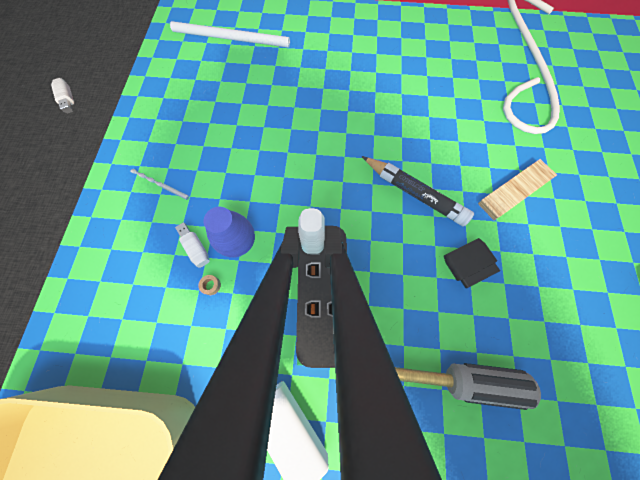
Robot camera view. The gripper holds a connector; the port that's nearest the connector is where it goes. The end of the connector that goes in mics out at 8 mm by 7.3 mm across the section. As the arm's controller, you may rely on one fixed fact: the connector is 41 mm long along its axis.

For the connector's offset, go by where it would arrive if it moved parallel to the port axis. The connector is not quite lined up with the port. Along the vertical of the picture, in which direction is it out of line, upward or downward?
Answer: Upward

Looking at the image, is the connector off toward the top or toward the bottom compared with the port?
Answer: It's off toward the top of the image.
